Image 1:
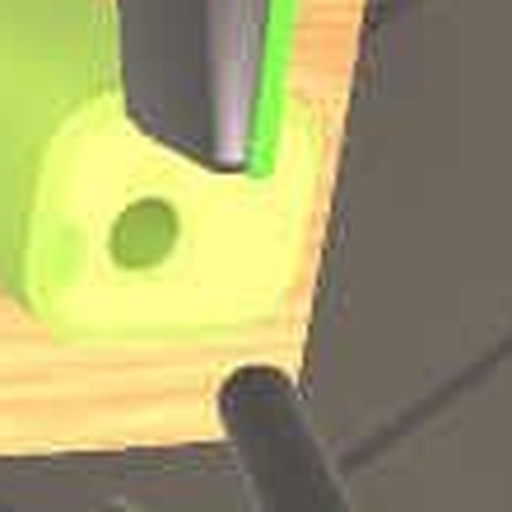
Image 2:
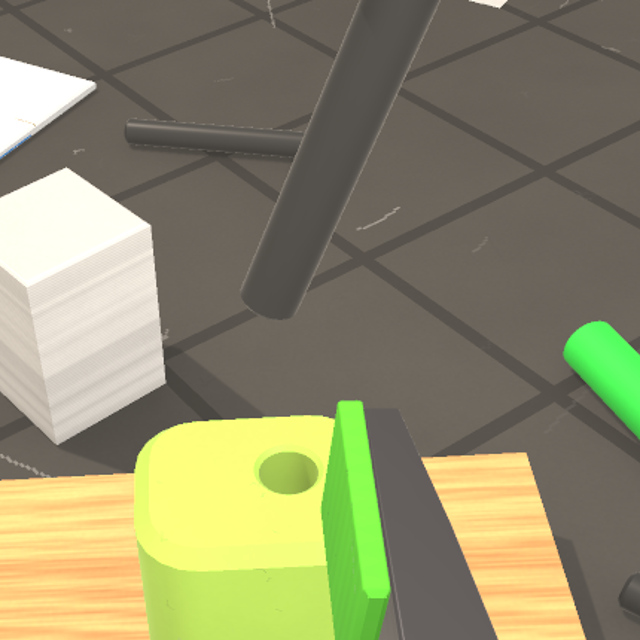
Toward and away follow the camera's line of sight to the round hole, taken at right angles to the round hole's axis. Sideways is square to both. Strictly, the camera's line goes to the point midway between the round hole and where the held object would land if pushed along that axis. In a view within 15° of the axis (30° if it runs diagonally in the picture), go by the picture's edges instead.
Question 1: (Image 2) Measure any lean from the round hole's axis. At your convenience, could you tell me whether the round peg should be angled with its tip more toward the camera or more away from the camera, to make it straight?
Away
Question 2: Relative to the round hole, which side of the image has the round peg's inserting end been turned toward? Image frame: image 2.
Left
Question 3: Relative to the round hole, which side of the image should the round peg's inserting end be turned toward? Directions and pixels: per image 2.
Right
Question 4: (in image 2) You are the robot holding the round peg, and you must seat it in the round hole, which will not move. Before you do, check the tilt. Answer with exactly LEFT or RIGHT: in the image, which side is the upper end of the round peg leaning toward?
RIGHT
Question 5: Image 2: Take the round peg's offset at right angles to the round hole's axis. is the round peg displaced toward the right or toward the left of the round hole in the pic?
toward the left
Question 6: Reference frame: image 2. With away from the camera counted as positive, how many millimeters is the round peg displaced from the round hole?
6.9 mm
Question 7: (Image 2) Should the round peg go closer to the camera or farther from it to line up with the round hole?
Closer
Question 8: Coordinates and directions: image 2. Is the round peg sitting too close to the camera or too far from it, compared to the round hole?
Too far
